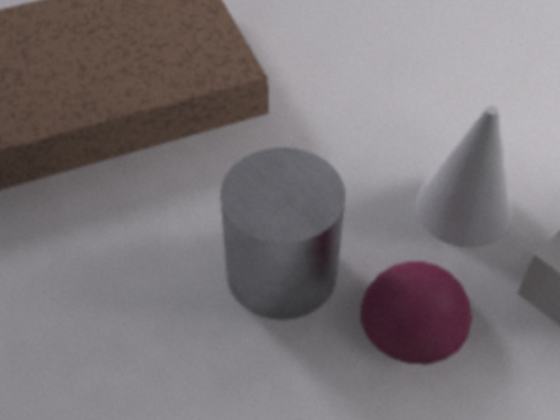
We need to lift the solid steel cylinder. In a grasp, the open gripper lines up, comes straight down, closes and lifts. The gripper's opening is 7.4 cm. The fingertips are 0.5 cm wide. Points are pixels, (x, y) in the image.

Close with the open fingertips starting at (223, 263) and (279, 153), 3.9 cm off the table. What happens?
It slips out as the fingers close.
